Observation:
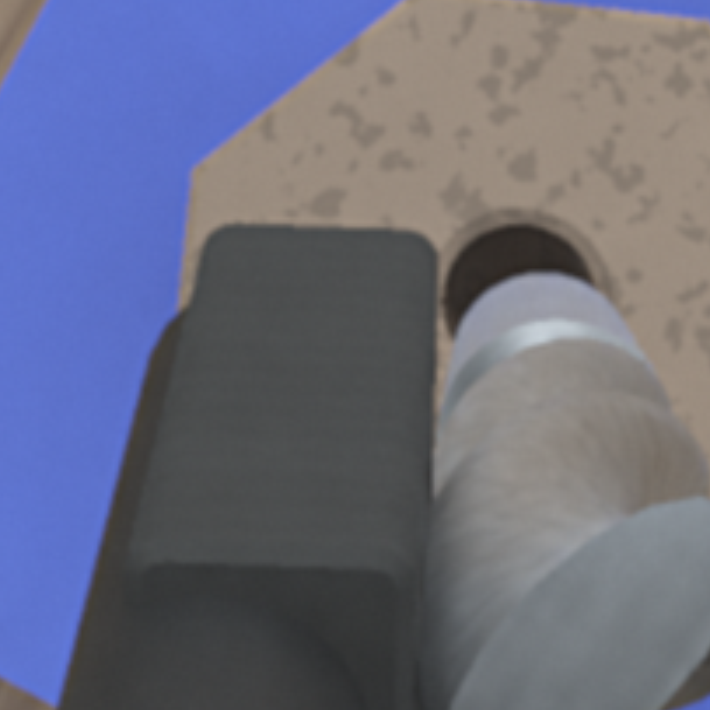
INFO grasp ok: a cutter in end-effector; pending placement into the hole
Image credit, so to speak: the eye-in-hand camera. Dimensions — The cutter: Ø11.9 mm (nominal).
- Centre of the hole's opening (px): (519, 302)
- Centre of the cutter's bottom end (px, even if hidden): (542, 363)
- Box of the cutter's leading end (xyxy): [470, 291, 614, 435]
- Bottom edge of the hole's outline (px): (519, 379)
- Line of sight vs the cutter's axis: 4.3°
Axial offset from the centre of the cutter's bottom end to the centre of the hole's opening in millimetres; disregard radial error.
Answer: Unclear when looking along the axis: roughly 60 to 89 mm. A look from the side would help.
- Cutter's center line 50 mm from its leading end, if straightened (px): (555, 434)
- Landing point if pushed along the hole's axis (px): (533, 310)
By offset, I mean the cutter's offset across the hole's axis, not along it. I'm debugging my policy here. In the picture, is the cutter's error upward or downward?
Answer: Downward
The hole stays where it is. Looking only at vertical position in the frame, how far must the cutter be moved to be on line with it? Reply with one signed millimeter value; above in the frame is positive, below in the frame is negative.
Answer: +1 mm
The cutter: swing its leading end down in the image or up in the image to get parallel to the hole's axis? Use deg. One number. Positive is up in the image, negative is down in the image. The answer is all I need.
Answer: -0.2
